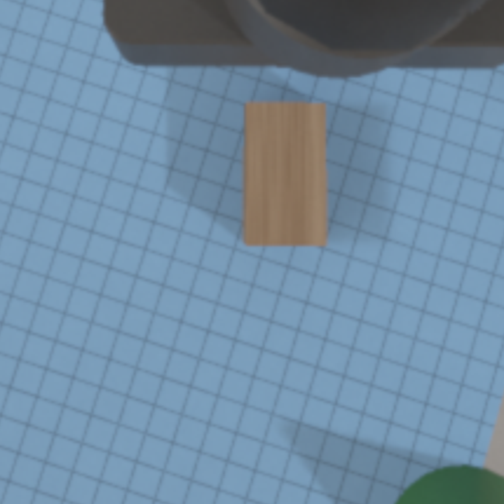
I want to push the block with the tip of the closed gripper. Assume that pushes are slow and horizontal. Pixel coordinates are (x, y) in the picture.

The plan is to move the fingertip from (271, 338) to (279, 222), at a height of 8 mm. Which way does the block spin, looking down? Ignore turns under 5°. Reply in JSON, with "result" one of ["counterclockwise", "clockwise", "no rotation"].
{"result": "no rotation"}
